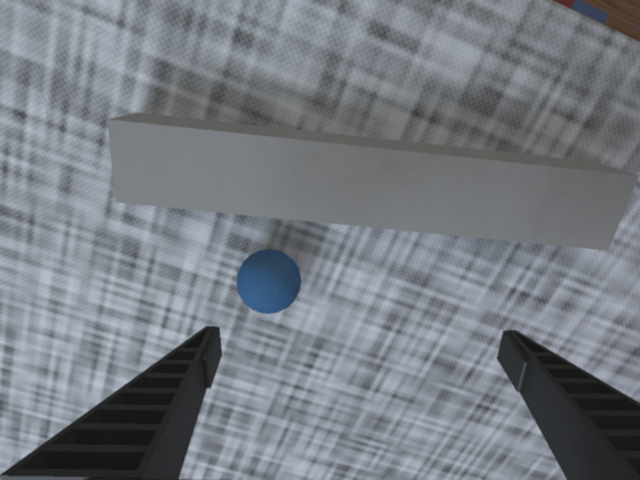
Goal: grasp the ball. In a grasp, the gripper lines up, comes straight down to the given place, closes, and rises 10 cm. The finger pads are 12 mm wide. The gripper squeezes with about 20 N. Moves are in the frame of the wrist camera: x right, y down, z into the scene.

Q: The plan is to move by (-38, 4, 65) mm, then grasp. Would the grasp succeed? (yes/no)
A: no

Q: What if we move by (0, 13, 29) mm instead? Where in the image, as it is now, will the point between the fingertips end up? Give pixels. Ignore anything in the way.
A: (353, 357)

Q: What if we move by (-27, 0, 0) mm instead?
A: (280, 342)

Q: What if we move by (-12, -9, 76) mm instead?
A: (322, 287)

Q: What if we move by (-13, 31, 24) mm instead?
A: (322, 406)

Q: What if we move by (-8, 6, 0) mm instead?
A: (336, 360)

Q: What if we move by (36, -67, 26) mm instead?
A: (443, 158)

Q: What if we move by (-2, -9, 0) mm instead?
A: (355, 314)

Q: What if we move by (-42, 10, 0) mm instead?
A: (234, 371)
